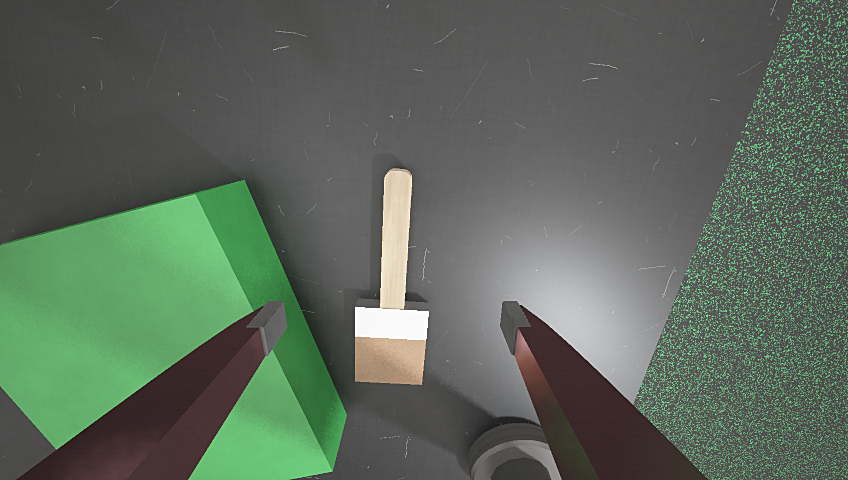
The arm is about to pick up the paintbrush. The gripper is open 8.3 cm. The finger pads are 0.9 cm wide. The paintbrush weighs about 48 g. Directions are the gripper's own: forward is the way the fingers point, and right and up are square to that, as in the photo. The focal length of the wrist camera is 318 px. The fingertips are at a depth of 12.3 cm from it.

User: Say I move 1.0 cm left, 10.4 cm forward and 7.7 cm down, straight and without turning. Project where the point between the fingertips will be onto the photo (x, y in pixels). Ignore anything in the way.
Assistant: [393, 326]

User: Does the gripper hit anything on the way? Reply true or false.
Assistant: false

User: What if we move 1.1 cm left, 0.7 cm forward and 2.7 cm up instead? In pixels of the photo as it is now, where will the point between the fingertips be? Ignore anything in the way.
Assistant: [364, 242]

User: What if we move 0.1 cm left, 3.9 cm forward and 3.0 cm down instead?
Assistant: [399, 322]
